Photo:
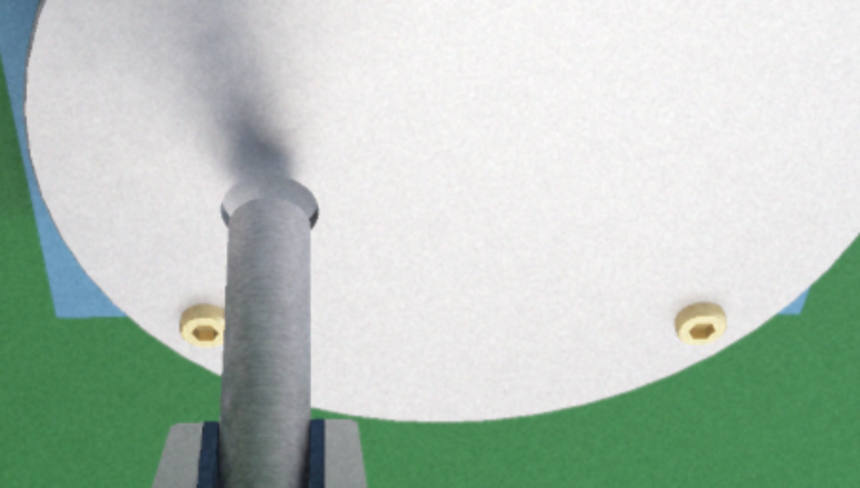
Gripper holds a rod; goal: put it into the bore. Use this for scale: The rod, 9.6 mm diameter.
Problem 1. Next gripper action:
Move the rod 4.0 mm farther from the camera. Then push it straight in.
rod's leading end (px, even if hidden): (269, 219)
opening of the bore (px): (269, 211)
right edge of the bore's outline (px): (319, 212)
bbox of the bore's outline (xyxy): [220, 175, 318, 245]
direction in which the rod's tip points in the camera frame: [-0.02, -0.79, 0.61]

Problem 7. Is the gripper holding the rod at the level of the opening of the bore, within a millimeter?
no
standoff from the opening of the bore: 5.5 mm
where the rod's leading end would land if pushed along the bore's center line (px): (270, 187)
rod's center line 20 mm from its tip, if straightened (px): (266, 350)
